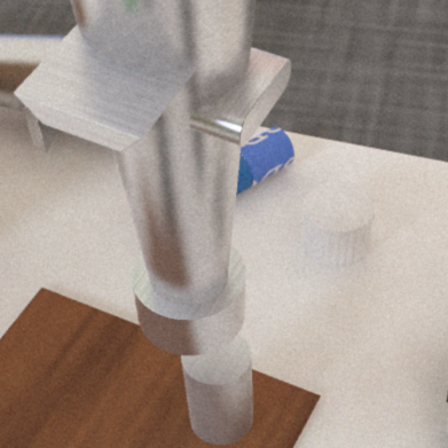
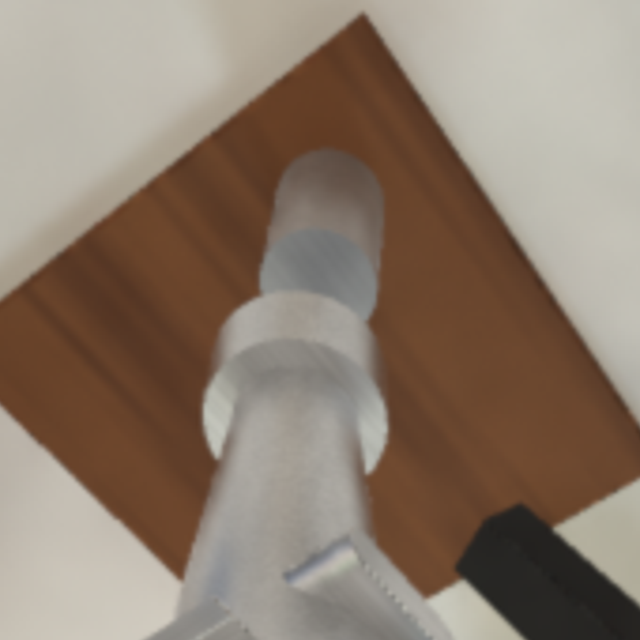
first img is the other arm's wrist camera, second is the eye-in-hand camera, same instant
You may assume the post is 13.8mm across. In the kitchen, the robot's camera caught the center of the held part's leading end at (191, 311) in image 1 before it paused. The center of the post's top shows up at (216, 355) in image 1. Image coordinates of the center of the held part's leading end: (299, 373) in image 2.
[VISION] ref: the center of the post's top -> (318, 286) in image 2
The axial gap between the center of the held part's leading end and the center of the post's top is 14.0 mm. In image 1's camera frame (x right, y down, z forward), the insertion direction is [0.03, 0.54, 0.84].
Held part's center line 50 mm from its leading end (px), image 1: (171, 82)
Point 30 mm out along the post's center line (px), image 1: (207, 248)
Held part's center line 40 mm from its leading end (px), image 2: (285, 588)
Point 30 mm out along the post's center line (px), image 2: (298, 421)
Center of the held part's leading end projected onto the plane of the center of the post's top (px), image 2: (308, 314)
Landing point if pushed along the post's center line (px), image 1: (197, 357)

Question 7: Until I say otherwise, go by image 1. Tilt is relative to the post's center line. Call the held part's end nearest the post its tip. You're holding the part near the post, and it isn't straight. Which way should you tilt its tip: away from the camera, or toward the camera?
toward

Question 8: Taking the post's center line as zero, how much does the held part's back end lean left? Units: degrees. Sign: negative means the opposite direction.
-1.1

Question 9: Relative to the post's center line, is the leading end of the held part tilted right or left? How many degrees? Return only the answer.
Left, 1.1°

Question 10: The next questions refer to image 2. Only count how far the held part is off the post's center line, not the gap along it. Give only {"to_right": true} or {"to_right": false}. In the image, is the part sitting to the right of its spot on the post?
{"to_right": false}

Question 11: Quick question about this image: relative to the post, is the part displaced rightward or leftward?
It's displaced leftward.
